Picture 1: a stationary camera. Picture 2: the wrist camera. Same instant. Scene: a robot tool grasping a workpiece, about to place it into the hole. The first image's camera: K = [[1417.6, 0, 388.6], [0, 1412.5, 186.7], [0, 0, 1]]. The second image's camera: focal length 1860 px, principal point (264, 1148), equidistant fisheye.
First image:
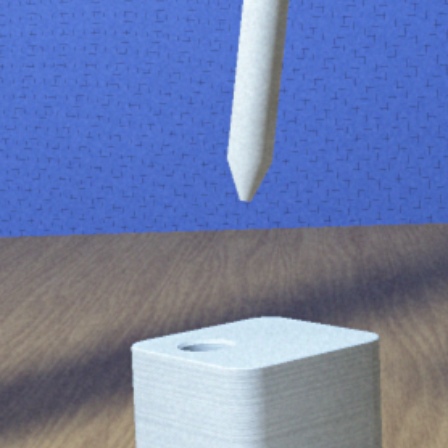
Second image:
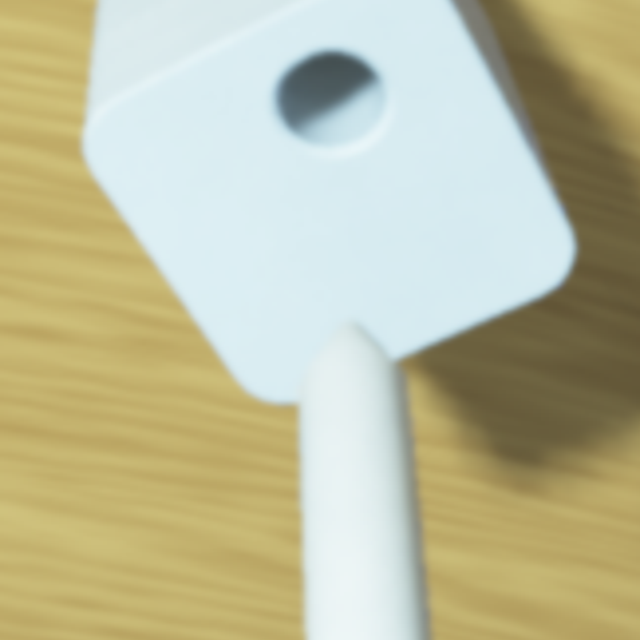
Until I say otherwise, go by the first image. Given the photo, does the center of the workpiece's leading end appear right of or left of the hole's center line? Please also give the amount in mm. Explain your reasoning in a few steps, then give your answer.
Leading end at (245, 200), hole at (206, 345)
Gap along the axis ≈ 34.5 mm
Pushed straight in, it lands at (250, 341)
Its miss has a component of 44.6 px right
Scale that way ≈ 4.17 px/mm
Offset = 44.6 / 4.17 = 10.7 mm
Final answer: 10.7 mm right

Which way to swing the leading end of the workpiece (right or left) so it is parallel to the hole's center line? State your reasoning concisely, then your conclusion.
Leading end at (245, 200)
30 mm back along its center line: (258, 76)
If it were straight, that would be at (241, 75)
The difference has a component of 17.4 px right
At about 4.22 px/mm, that's 17.4 / 4.22 = 4.1 mm
Its tail end leans asin(4.1 / 30) = 8° that way, so its leading end points left
Final answer: right

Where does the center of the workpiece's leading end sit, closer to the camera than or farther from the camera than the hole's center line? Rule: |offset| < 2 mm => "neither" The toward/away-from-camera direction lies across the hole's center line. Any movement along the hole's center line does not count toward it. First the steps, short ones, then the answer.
The first image: leading end at (245, 200), hole at (206, 345)
The second image: leading end at (350, 330), hole at (332, 103)
Let g be the gap along the axis, d the offset away from the first image's camera, and s the offset to the right in the first image
s ≈ 10.7 mm
In the first image it looks 34.1 mm out along the axis: 0.98 g + 0.2 d = 34.1
In the second image it looks -2.3 mm across the axis (right is positive): 0.94 d - 0.35 s = -2.3
Solving: g = 34.5 mm, d = 1.5 mm
Final answer: neither

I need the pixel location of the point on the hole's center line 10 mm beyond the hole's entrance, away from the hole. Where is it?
(204, 304)

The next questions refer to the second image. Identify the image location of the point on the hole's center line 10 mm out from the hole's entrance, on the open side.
(338, 138)

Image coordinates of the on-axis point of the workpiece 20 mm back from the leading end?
(358, 458)

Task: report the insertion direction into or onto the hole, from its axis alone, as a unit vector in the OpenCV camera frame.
[-0.04, -0.82, 0.57]

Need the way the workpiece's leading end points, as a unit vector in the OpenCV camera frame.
[-0.01, -0.89, 0.46]

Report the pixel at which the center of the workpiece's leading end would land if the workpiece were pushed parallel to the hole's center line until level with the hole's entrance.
(327, 186)
